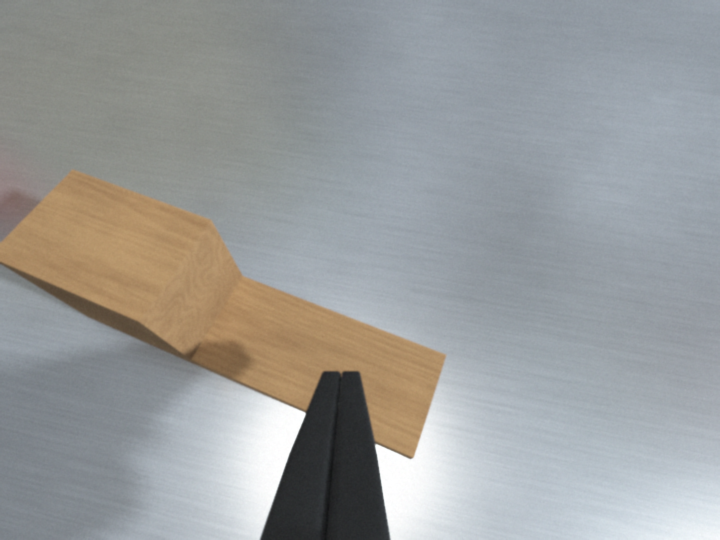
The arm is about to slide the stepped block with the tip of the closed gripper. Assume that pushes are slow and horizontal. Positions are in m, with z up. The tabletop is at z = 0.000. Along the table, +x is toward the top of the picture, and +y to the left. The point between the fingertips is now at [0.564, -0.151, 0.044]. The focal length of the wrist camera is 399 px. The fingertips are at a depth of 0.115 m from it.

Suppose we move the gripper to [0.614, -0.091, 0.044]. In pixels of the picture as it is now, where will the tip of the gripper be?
[173, 234]

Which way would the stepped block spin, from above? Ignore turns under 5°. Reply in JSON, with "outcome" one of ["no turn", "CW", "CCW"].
{"outcome": "CCW"}
